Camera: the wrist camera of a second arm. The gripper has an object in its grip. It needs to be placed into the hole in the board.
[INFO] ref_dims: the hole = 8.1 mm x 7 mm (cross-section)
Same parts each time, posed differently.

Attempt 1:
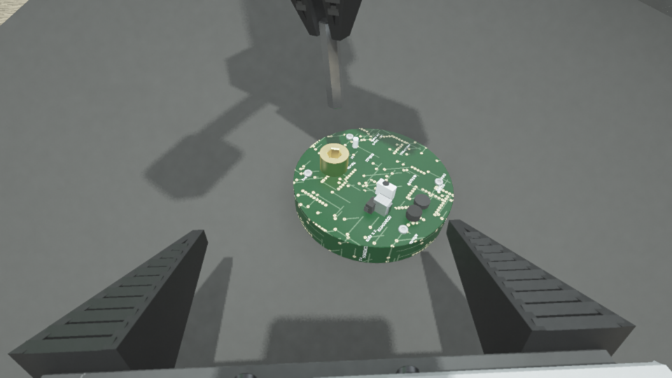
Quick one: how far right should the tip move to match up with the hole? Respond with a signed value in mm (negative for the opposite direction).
0.0
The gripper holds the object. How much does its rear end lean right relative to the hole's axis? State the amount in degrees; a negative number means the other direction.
-7
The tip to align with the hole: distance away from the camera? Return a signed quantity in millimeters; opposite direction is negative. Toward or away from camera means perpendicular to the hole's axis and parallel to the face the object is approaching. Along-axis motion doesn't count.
0.0
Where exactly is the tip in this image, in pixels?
(336, 105)
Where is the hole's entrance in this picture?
(334, 153)
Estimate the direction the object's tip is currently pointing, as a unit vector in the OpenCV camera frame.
[0.08, 0.72, 0.69]

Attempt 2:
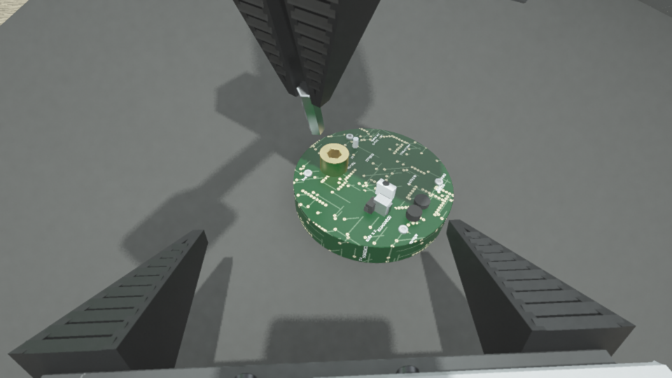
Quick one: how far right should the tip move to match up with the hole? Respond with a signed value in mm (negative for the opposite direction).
9.0
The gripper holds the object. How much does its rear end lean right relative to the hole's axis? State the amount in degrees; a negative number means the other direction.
-5
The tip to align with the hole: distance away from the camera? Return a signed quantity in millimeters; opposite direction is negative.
1.2
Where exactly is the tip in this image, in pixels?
(317, 128)
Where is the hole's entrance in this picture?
(334, 153)
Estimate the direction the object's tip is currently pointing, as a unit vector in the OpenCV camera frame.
[0.05, 0.24, 0.97]

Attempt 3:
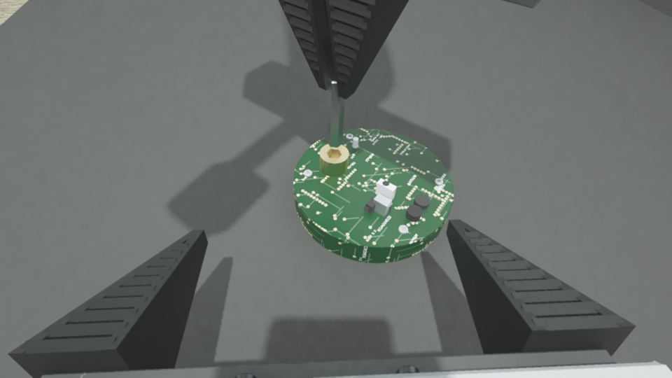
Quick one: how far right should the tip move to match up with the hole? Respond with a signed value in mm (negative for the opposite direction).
0.0
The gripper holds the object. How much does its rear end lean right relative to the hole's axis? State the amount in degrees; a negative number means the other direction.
0
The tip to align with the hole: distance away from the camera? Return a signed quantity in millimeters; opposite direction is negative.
0.0
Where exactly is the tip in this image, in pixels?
(334, 143)
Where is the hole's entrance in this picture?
(334, 153)
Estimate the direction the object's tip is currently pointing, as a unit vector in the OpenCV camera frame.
[-0.04, 0.65, 0.76]

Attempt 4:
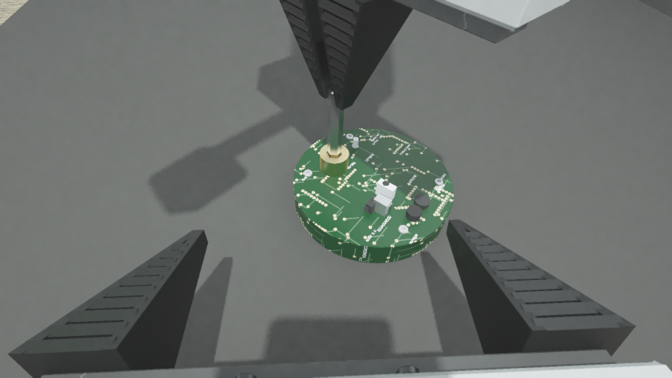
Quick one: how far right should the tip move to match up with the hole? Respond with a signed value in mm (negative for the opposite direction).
0.0
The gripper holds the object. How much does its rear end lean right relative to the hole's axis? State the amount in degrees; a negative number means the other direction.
0
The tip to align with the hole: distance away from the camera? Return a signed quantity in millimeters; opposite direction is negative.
0.0
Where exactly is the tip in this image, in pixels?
(334, 151)
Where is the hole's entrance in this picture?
(334, 153)
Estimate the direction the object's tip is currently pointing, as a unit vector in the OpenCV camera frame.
[-0.04, 0.65, 0.76]

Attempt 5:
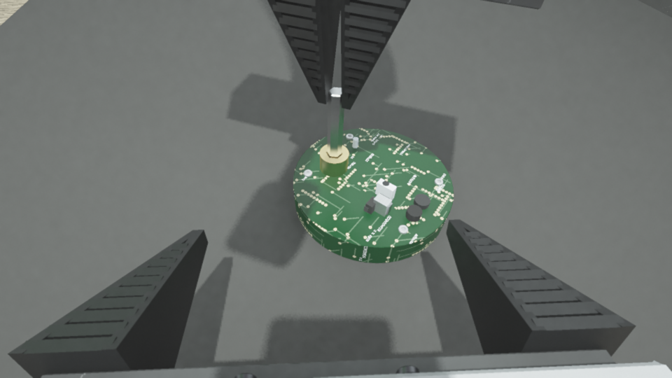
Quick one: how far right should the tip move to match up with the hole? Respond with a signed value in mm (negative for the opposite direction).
0.0
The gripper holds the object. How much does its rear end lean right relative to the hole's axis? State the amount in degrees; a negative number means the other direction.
0
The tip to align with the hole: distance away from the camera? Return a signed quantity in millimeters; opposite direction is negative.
-0.1
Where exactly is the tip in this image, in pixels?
(334, 152)
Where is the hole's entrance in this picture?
(334, 153)
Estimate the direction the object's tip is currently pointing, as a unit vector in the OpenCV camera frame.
[-0.04, 0.65, 0.76]

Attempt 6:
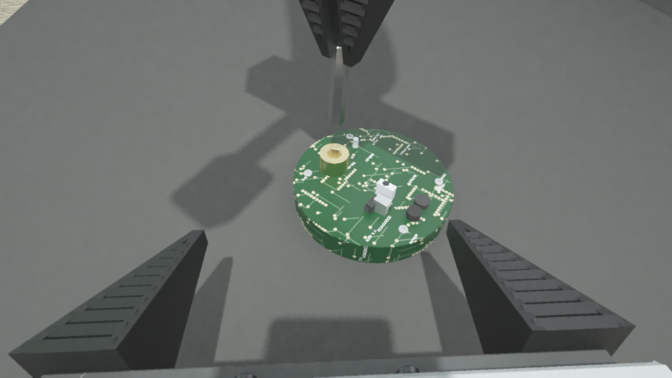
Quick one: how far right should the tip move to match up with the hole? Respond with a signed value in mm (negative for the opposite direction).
-0.1
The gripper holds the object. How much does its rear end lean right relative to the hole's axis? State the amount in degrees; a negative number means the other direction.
2
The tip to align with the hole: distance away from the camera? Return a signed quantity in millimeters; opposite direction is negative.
1.9
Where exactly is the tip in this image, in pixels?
(335, 122)
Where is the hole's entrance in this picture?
(334, 153)
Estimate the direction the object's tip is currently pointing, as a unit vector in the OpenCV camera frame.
[-0.08, 0.69, 0.72]

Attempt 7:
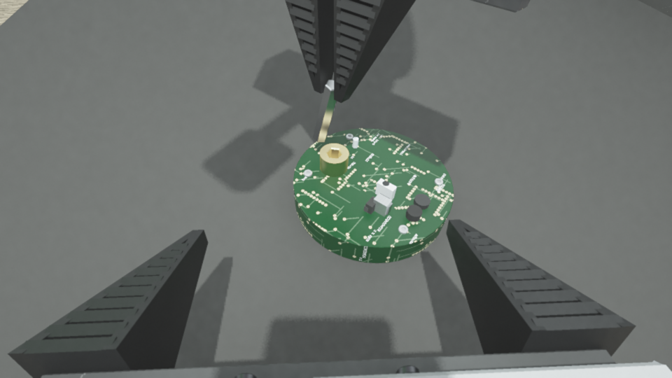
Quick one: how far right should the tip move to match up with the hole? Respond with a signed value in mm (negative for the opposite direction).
8.2
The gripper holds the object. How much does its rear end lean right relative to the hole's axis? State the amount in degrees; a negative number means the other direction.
10
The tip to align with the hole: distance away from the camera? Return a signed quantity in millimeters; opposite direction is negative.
-11.0
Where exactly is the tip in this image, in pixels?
(319, 137)
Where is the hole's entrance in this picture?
(334, 153)
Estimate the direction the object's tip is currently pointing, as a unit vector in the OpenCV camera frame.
[-0.22, 0.53, 0.82]

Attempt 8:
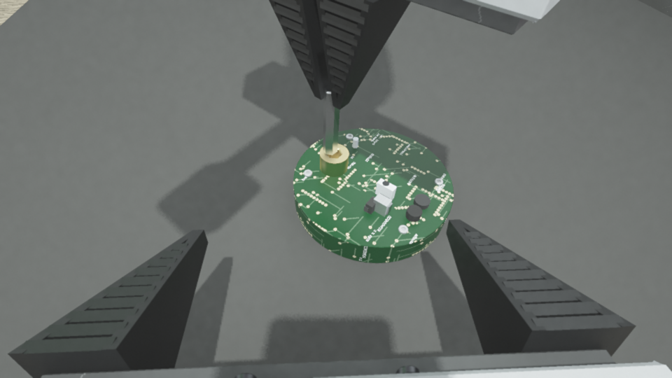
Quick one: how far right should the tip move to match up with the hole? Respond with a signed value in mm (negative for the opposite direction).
2.2
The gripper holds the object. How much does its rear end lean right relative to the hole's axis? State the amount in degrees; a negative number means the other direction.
0
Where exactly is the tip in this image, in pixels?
(330, 150)
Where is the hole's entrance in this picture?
(334, 153)
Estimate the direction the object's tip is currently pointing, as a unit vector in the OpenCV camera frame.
[-0.04, 0.65, 0.76]
